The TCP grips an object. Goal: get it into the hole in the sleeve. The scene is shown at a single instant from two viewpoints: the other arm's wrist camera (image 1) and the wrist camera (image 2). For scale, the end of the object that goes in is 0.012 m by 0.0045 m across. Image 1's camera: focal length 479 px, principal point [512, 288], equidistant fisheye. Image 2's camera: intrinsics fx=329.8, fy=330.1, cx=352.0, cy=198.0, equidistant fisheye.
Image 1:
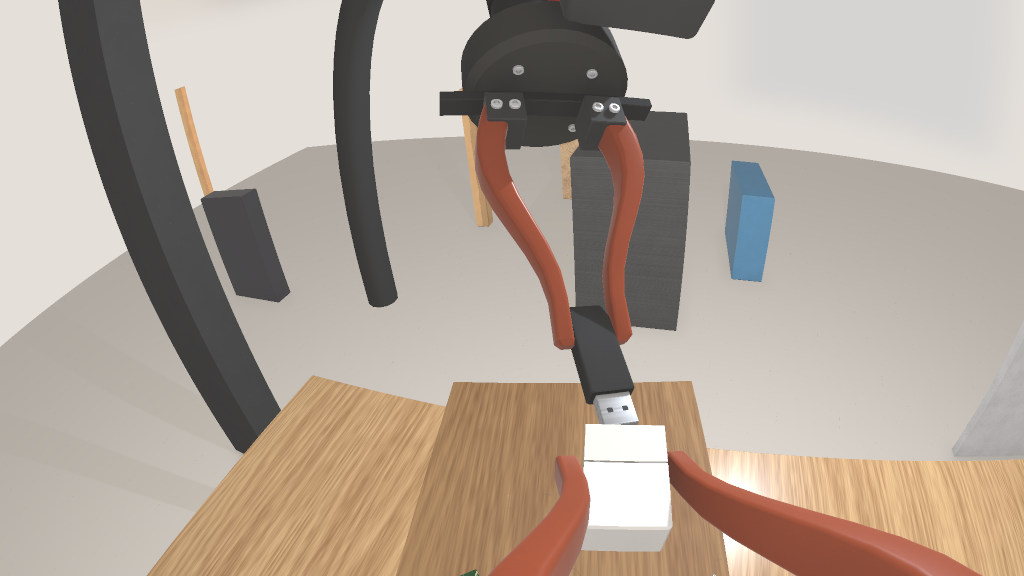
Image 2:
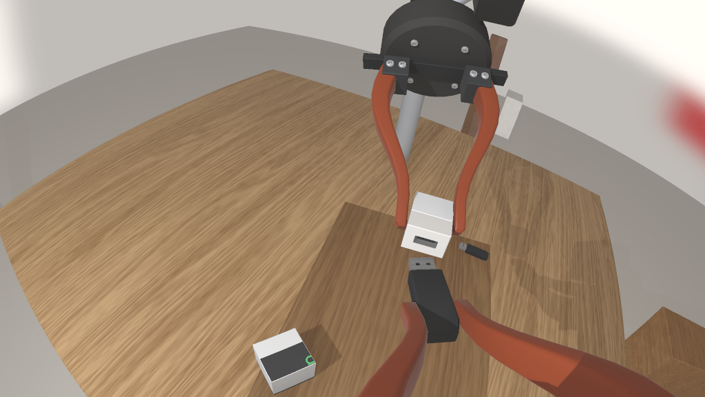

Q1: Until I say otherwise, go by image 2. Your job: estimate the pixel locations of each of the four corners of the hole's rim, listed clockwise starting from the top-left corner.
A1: [415, 235], [438, 241], [435, 248], [412, 242]

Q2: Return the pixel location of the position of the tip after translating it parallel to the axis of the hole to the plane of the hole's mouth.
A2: [422, 249]

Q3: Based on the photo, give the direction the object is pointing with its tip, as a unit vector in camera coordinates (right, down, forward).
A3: [0.00, -0.43, 0.91]

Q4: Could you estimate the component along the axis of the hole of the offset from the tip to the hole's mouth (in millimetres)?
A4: 8.9

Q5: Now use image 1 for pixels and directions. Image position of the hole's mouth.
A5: [622, 439]

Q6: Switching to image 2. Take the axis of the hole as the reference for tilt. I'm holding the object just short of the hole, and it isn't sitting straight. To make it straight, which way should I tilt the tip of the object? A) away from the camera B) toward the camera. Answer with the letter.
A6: B

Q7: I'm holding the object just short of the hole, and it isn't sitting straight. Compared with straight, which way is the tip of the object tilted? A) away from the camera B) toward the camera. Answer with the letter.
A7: A

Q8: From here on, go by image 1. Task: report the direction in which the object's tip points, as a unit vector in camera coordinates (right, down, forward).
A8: [0.15, 0.70, -0.70]

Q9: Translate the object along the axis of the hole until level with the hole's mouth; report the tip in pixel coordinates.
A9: [620, 449]

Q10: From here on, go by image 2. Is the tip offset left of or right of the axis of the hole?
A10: left

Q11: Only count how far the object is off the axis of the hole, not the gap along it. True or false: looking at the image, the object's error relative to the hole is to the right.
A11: False

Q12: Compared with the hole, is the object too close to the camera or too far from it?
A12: Too far

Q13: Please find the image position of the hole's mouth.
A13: [425, 242]

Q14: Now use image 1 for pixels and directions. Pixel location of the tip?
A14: [620, 427]

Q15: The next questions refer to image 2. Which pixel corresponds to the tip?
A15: [420, 260]

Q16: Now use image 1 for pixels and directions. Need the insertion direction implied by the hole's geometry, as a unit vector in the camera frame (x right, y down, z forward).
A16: [-0.14, 0.59, -0.80]

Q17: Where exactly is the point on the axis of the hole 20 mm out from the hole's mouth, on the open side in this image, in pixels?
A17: [621, 390]

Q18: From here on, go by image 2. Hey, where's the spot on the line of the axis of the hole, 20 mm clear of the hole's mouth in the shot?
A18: [420, 268]

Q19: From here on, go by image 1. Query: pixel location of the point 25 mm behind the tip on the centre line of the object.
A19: [601, 365]

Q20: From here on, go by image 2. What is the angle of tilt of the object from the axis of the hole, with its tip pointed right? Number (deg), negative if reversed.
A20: -16.6

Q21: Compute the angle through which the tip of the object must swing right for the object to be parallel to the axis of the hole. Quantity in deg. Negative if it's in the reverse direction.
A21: 16.6

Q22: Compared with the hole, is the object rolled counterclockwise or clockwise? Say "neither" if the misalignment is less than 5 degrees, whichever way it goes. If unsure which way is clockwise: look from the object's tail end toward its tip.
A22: counterclockwise

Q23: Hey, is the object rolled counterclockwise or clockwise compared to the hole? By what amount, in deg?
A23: 8.5 degrees counterclockwise
